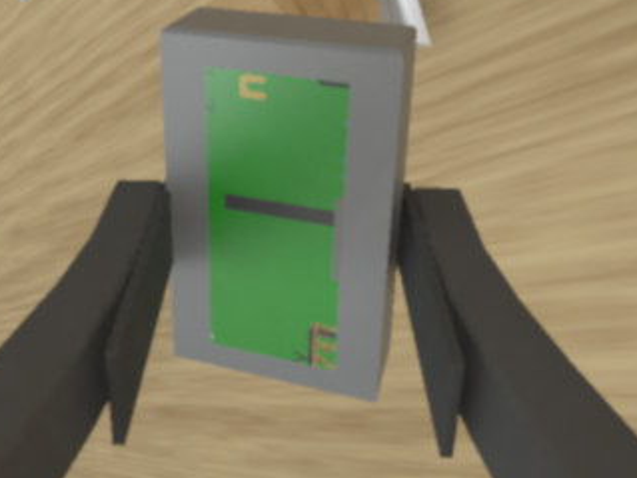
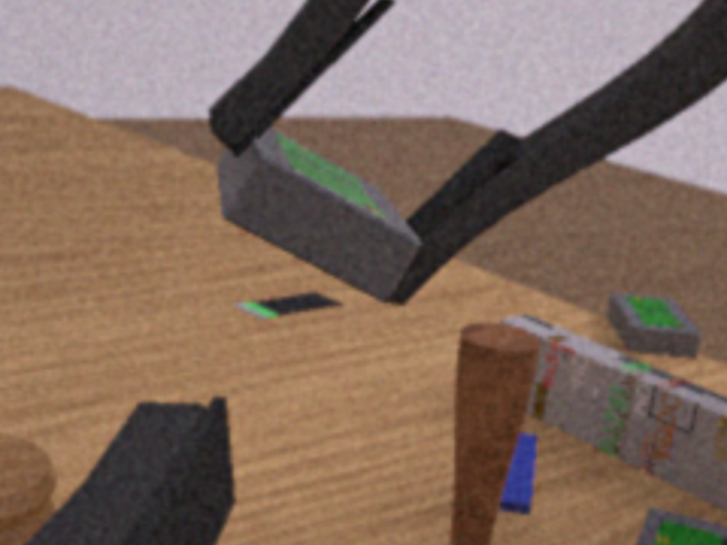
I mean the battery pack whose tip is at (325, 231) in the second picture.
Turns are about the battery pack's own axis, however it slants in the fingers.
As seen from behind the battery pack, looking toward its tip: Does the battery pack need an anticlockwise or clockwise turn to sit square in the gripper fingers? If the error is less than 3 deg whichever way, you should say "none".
Anticlockwise
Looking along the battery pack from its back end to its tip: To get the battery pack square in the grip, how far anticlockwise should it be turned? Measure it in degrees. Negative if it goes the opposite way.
+16
